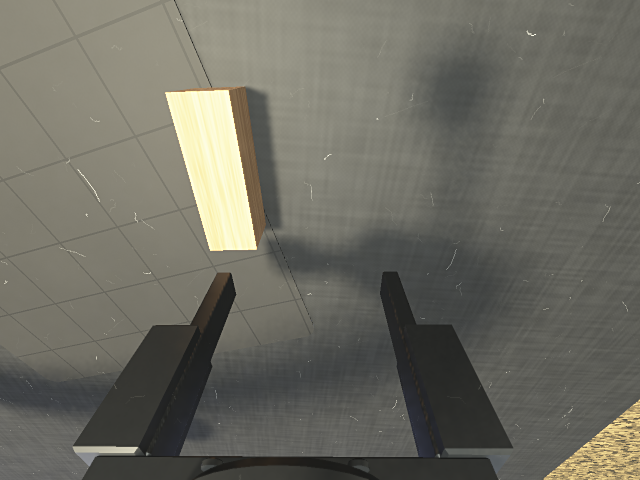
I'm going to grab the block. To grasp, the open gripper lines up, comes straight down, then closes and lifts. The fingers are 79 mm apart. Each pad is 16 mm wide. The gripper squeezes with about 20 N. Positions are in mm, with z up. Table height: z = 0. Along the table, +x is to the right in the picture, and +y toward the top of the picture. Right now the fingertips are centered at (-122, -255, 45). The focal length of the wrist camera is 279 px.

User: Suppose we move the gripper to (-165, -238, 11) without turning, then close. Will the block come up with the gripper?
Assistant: Yes.
